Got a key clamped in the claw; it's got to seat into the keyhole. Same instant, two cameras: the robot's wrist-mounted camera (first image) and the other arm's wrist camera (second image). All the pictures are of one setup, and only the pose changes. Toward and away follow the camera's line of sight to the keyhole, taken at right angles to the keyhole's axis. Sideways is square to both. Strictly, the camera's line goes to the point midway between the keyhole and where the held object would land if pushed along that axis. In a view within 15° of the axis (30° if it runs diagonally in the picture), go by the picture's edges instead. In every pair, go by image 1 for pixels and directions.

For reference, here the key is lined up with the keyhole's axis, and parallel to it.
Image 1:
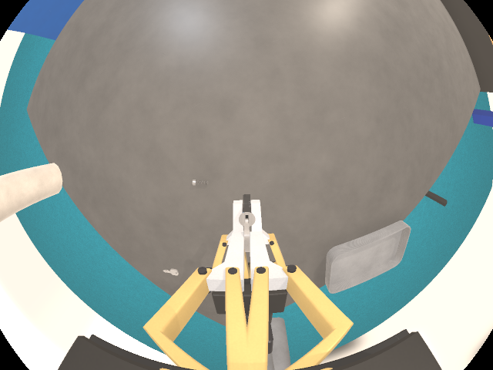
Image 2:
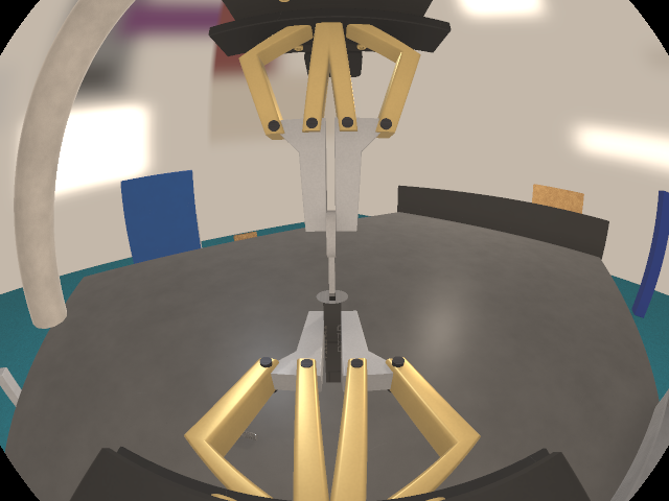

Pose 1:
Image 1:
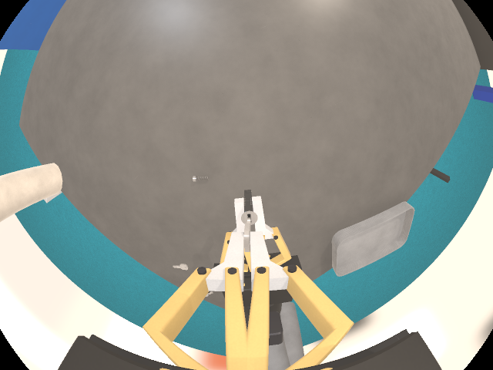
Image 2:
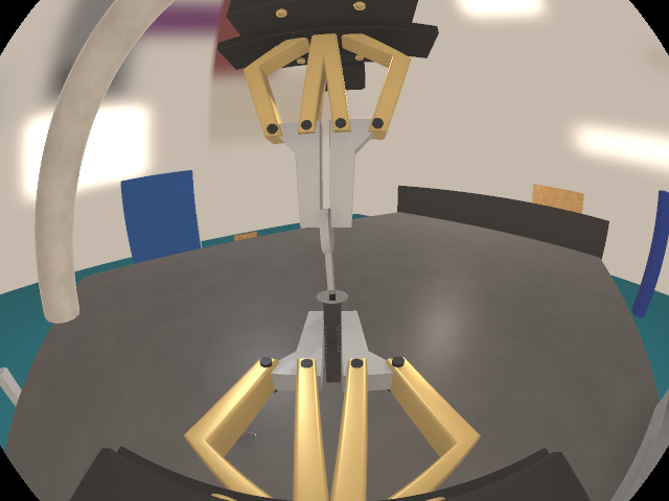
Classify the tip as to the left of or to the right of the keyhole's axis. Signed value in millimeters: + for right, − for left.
0.0
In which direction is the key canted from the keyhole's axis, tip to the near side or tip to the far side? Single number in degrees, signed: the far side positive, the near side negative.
4
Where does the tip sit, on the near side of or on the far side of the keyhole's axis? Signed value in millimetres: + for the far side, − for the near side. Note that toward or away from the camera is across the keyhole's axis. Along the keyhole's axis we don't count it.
0.1
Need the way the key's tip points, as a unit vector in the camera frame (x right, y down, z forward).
[0.06, -0.28, 0.96]

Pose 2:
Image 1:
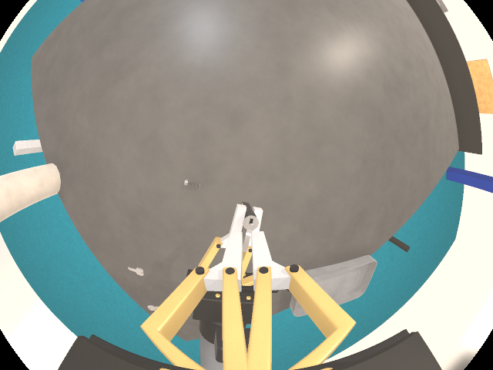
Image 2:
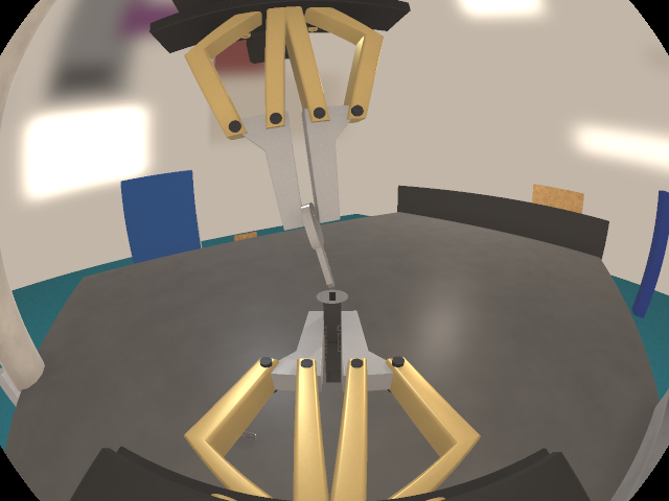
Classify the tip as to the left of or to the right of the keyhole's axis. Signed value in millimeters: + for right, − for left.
0.0
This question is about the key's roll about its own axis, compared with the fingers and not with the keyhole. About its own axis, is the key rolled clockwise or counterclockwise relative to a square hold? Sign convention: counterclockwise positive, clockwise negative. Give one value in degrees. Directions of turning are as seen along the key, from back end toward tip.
-15
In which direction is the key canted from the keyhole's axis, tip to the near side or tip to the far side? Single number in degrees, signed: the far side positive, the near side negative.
9
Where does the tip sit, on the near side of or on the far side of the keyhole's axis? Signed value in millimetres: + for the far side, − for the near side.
-0.1
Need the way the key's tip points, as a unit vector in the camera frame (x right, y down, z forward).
[0.12, -0.11, 0.99]

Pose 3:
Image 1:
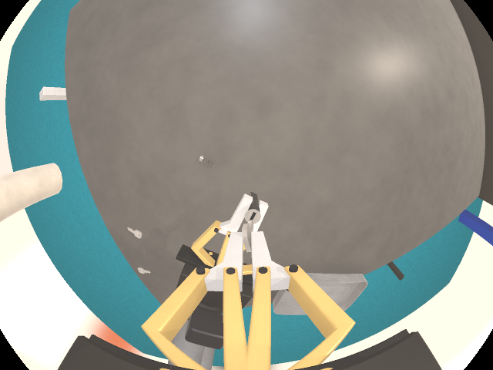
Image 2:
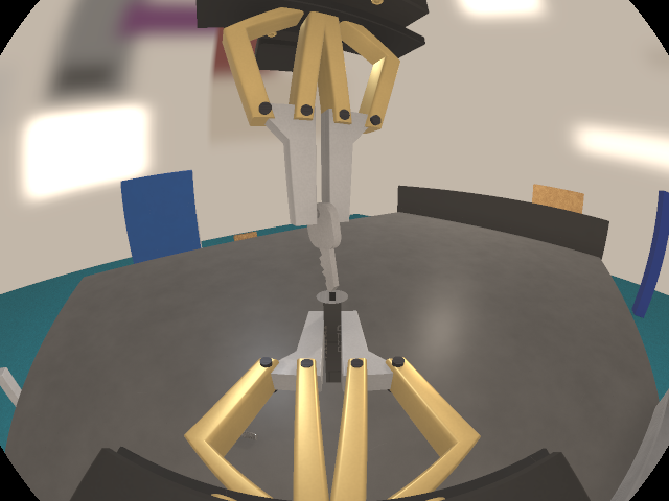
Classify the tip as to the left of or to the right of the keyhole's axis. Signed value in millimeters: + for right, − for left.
-1.4
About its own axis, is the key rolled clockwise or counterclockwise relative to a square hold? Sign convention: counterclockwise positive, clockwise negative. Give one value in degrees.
12
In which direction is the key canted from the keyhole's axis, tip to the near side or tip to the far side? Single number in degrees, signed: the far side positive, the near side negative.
3
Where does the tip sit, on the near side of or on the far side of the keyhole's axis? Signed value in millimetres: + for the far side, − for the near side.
2.3
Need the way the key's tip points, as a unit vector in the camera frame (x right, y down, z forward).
[0.11, -0.22, 0.97]

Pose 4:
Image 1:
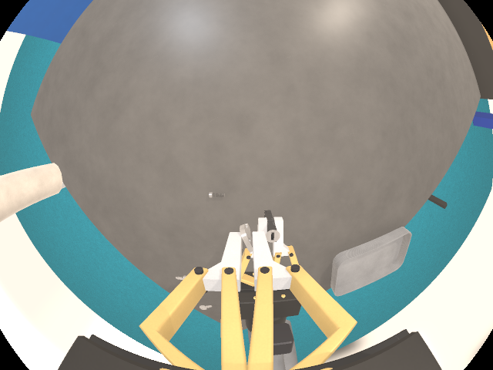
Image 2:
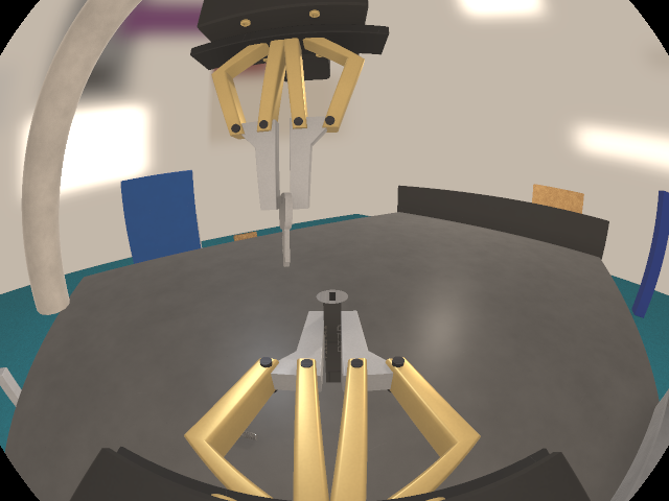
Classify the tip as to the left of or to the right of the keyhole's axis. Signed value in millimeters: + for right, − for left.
-21.6
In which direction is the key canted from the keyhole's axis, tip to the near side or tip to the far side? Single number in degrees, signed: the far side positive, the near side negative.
9
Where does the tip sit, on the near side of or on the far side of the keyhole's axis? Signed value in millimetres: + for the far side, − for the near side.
-20.7
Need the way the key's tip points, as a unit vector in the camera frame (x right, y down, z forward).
[0.00, -0.11, 0.99]
